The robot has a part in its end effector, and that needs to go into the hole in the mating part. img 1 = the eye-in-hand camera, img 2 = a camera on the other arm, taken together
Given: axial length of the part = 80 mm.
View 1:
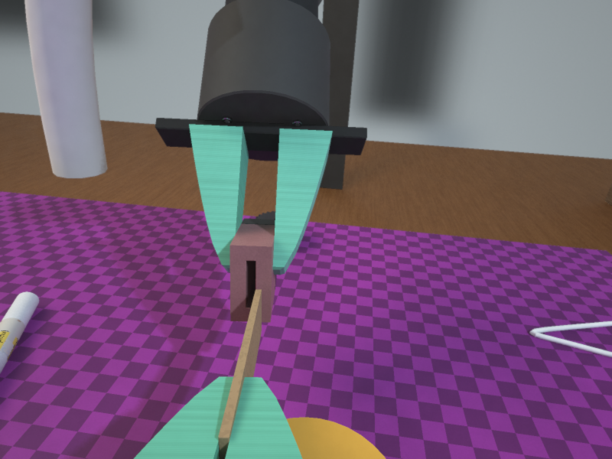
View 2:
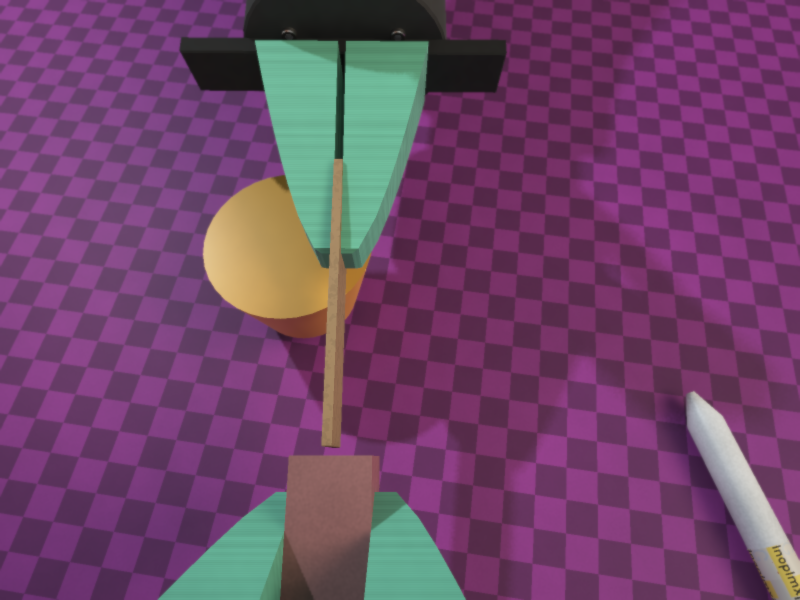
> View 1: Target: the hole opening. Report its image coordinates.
[250, 285]

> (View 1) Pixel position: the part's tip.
[258, 311]

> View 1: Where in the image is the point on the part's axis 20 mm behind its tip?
[253, 336]

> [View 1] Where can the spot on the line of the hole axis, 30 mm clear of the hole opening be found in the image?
[240, 320]

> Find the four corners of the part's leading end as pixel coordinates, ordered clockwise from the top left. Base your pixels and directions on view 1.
[255, 289], [261, 289], [261, 331], [255, 331]

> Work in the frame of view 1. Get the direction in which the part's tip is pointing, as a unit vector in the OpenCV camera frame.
[-0.02, -0.28, 0.96]

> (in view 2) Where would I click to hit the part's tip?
[331, 447]

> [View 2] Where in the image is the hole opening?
[340, 455]

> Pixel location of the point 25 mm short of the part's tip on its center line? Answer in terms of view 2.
[335, 353]

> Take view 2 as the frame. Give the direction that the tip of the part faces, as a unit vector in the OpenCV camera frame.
[0.00, 0.96, -0.29]

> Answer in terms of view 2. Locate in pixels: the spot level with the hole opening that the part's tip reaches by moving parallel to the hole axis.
[331, 456]

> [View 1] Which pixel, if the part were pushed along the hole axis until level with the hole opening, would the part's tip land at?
[259, 308]

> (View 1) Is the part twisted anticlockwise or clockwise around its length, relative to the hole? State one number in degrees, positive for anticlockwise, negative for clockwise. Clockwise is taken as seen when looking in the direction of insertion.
1

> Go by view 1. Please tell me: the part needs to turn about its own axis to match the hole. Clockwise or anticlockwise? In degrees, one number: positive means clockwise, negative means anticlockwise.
1

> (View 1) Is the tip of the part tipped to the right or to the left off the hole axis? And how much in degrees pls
0°

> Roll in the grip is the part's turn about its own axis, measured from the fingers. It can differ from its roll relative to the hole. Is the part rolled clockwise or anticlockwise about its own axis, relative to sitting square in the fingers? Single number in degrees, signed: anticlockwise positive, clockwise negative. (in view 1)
0

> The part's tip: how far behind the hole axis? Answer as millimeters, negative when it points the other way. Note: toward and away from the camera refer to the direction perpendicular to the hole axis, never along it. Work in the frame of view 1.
9.9

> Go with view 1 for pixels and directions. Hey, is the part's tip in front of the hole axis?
no
